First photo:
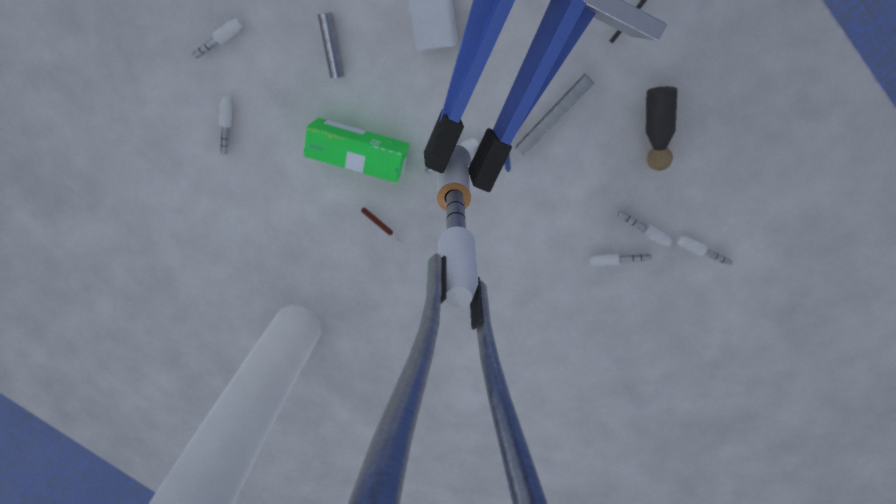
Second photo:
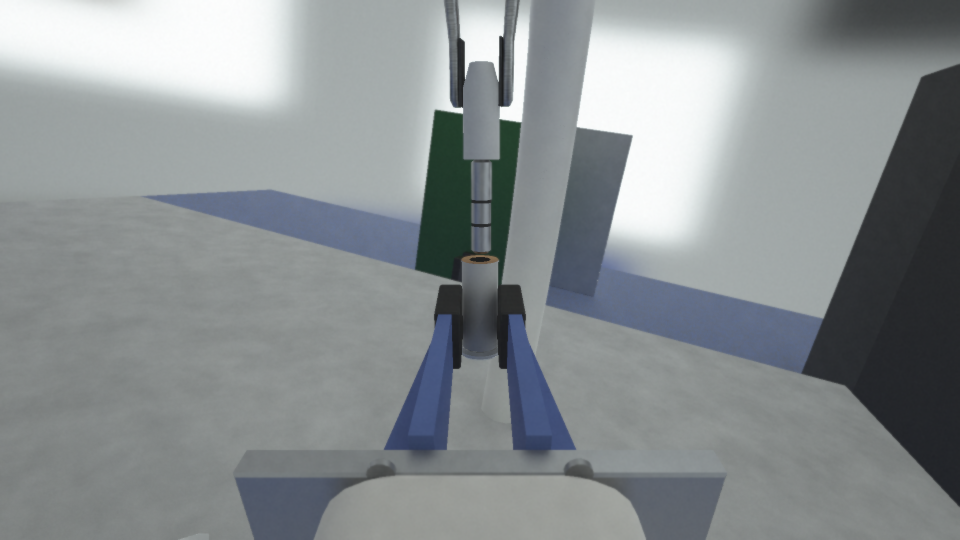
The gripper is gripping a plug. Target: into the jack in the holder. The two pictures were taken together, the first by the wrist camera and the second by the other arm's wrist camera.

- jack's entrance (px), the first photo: (454, 197)
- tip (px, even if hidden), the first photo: (455, 196)
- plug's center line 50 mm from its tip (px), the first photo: (458, 280)
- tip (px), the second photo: (481, 252)
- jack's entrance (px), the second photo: (480, 259)
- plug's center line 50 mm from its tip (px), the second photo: (481, 90)
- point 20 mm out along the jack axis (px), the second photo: (480, 199)
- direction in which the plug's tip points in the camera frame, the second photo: [0.00, 0.96, 0.26]
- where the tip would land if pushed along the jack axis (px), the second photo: (481, 260)
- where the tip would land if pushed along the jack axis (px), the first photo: (455, 193)

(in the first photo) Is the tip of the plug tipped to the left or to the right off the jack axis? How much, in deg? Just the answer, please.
0°

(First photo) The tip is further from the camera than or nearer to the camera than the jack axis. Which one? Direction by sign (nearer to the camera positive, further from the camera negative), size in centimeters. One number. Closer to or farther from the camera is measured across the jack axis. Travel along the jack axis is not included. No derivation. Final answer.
+0.18

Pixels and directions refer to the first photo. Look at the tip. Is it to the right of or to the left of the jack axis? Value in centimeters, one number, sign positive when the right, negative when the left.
+0.04

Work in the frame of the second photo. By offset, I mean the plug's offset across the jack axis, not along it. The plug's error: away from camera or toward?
Toward the camera.

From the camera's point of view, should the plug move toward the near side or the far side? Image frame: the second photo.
Toward the far side.
